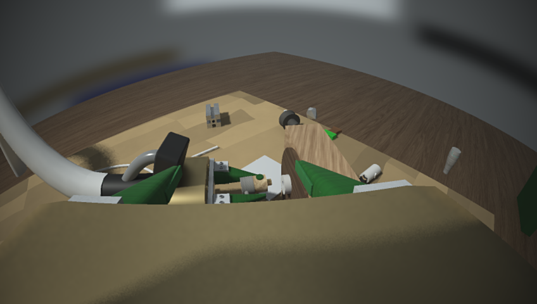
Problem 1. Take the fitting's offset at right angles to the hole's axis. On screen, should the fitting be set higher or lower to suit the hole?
lower
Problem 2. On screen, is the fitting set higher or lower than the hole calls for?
higher
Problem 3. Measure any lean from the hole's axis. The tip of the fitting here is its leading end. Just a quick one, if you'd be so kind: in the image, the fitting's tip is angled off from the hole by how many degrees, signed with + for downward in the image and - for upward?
-4°
